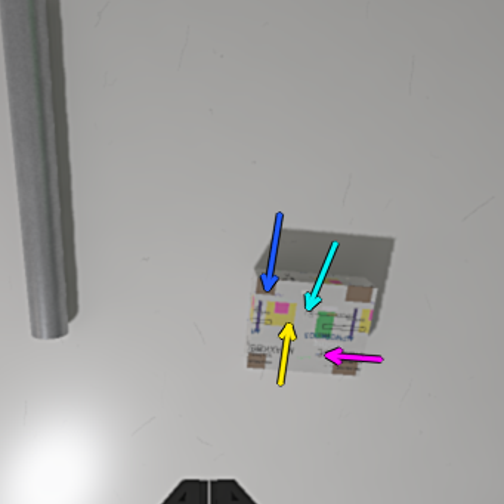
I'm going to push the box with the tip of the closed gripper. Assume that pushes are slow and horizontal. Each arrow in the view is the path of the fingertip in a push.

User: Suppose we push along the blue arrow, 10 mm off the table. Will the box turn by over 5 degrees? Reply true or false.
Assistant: true
